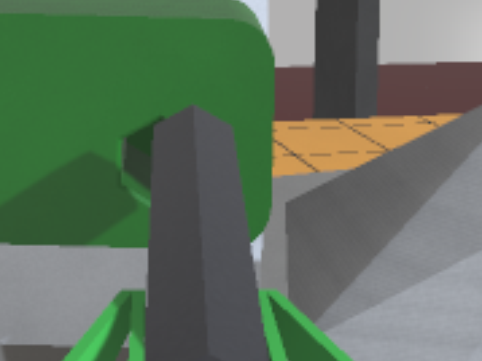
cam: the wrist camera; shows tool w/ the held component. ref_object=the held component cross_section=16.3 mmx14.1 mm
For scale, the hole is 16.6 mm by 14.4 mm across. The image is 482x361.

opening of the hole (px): (159,163)
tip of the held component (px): (192,148)
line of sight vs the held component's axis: 21 degrees
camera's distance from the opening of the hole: 22.6 cm
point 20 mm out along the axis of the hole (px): (158,195)
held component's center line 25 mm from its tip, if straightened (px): (195,190)
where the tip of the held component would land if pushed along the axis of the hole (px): (191,132)

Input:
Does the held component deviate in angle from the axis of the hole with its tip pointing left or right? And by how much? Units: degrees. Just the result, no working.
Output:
0 degrees

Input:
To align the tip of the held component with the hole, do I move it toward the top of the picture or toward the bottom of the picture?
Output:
down

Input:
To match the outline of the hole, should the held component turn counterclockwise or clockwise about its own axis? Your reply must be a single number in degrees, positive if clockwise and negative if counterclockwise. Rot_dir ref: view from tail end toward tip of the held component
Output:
1

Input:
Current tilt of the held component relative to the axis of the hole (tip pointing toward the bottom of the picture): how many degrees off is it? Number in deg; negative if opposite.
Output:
-6
